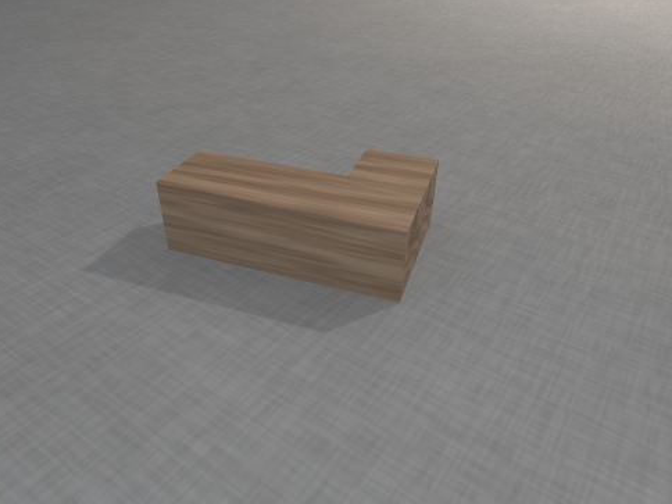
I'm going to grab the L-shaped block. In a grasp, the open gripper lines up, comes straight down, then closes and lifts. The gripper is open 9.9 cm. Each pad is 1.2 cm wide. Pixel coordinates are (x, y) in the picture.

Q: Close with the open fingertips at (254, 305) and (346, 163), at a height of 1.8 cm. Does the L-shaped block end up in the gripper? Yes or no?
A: Yes
